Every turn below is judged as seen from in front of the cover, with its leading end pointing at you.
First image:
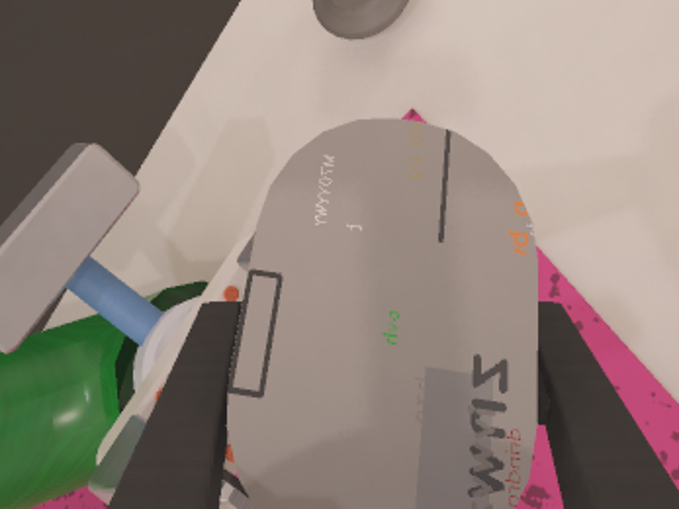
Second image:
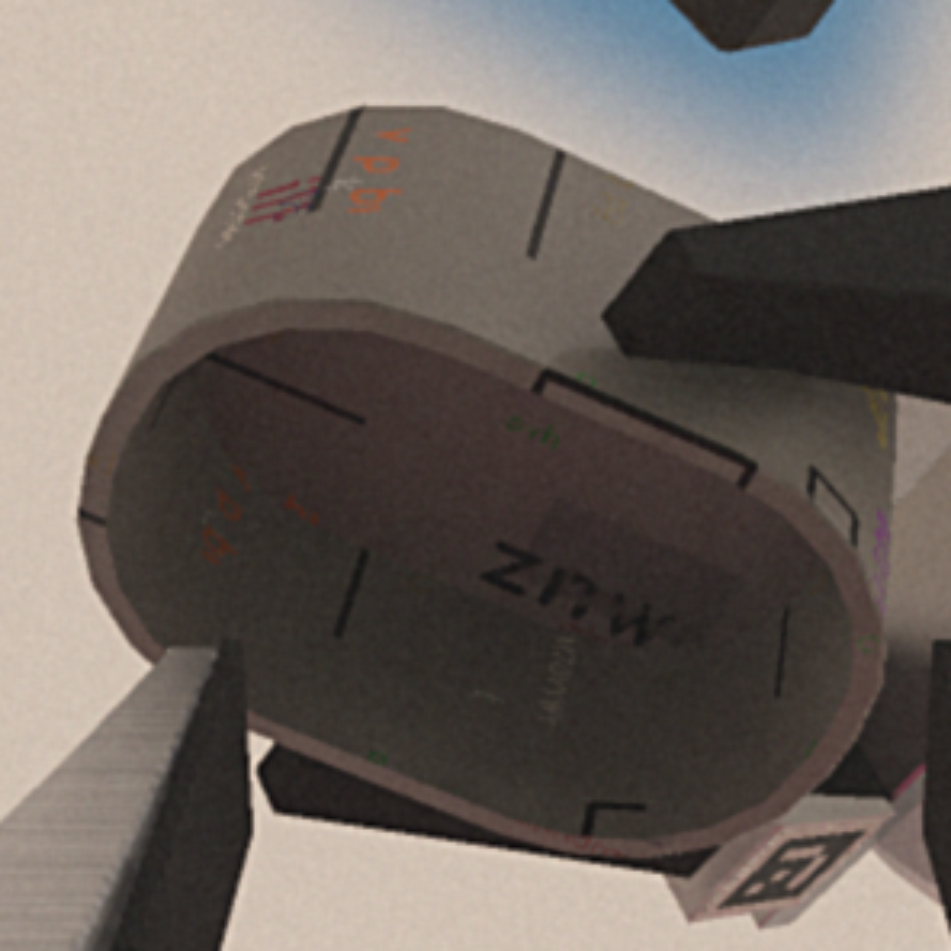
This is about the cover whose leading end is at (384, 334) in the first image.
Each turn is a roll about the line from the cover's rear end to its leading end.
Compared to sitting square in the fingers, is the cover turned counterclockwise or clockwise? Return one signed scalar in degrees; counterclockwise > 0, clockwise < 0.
8

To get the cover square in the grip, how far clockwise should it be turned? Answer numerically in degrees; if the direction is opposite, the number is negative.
8
